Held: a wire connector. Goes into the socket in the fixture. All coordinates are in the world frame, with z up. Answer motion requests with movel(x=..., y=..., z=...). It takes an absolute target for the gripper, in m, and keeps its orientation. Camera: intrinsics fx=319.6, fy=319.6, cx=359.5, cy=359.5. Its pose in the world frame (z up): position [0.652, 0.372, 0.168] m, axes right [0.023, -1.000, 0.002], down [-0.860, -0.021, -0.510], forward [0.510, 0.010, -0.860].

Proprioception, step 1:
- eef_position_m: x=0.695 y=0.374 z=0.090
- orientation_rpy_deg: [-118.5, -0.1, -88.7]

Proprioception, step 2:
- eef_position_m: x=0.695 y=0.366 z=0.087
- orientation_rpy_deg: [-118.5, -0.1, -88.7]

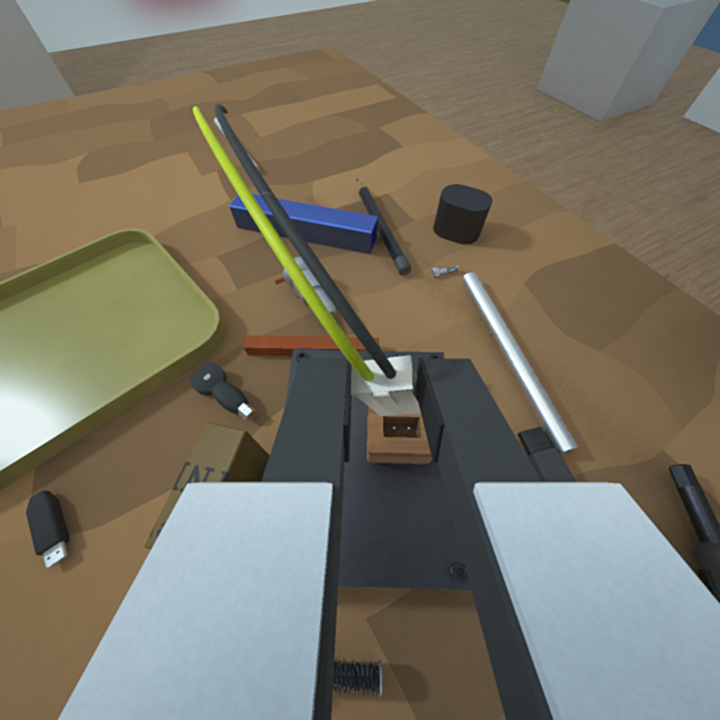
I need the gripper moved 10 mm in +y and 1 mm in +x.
movel(x=0.696, y=0.376, z=0.087)
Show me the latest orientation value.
[-118.5, -0.1, -88.7]
